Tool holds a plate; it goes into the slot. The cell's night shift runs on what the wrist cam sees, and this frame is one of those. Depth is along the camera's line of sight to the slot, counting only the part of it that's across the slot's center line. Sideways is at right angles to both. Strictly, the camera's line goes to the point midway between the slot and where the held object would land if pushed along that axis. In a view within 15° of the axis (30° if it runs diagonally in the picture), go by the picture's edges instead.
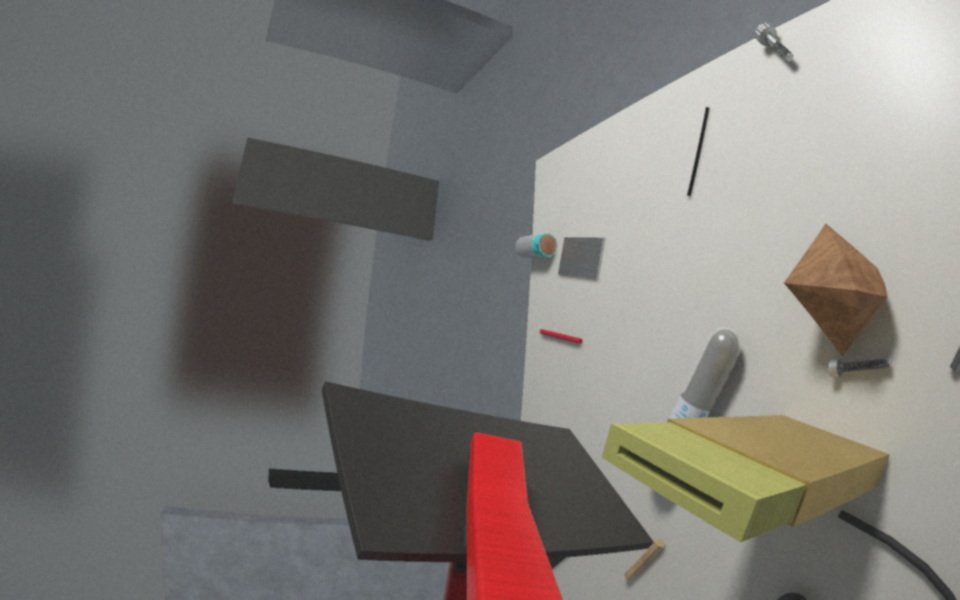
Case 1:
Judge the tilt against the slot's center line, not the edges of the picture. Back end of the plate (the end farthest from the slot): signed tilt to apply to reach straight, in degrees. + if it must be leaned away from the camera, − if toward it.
7.3°
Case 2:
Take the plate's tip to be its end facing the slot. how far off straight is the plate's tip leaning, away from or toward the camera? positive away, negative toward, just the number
+7.3°
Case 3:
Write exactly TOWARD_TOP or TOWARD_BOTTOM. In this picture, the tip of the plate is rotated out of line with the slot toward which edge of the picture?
TOWARD_BOTTOM
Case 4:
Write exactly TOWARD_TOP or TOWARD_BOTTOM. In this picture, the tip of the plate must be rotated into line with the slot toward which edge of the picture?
TOWARD_TOP
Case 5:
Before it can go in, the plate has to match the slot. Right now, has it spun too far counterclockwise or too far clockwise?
clockwise
